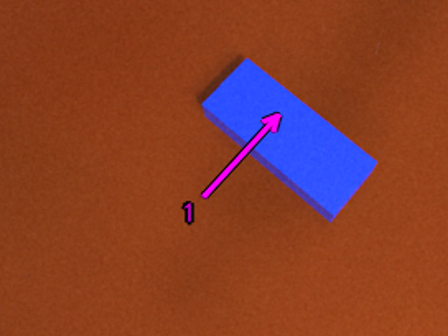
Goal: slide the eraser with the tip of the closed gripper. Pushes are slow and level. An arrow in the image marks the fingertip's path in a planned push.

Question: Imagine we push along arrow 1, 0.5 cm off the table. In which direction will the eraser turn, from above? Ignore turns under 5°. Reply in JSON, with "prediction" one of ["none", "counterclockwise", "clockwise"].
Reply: {"prediction": "clockwise"}
